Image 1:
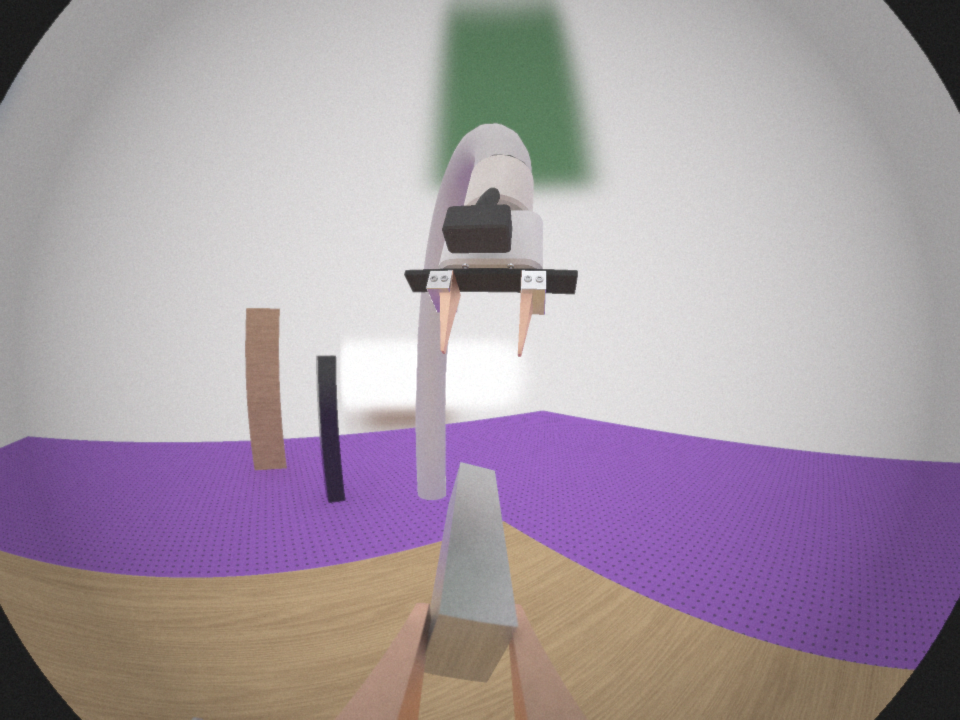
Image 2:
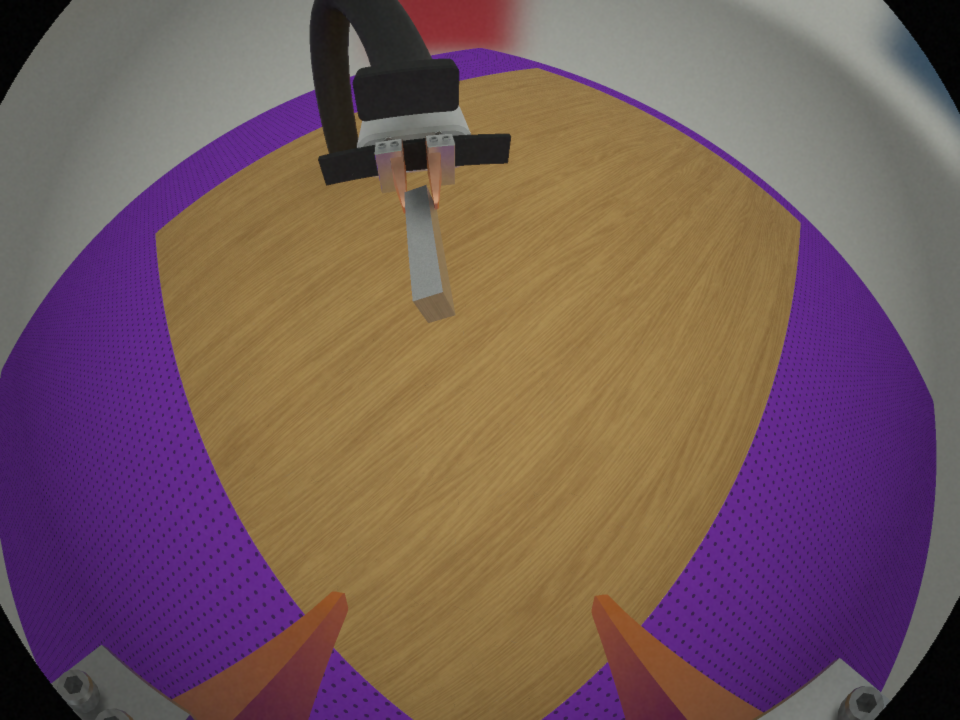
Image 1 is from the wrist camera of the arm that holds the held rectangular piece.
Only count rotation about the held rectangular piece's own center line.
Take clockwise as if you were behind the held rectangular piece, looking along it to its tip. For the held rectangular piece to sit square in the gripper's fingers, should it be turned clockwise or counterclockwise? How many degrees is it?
Counterclockwise, 15 degrees

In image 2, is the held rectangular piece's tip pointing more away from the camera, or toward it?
Toward

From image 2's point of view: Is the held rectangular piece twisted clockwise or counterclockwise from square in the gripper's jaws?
Counterclockwise

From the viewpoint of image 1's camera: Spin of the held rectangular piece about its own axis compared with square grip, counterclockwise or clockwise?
Clockwise

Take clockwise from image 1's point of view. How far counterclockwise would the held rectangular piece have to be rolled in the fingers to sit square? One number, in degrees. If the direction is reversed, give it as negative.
15
